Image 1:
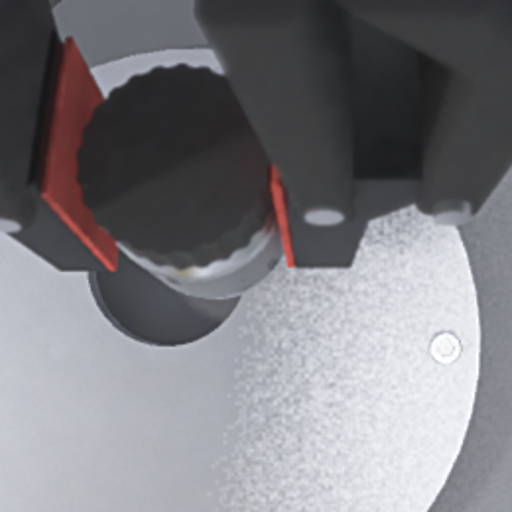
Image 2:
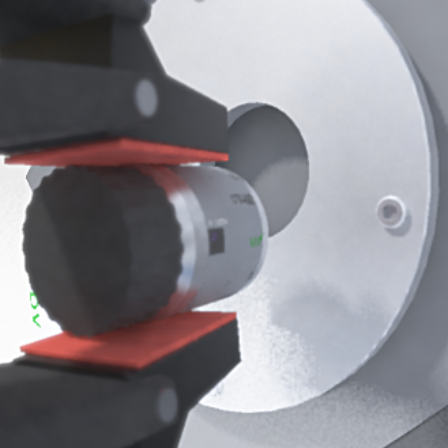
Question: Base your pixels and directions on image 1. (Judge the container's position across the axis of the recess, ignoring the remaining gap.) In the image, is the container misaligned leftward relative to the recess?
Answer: No
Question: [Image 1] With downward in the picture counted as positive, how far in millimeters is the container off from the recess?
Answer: -5.8 mm
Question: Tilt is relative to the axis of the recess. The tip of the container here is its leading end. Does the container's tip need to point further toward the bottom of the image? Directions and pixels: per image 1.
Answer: No
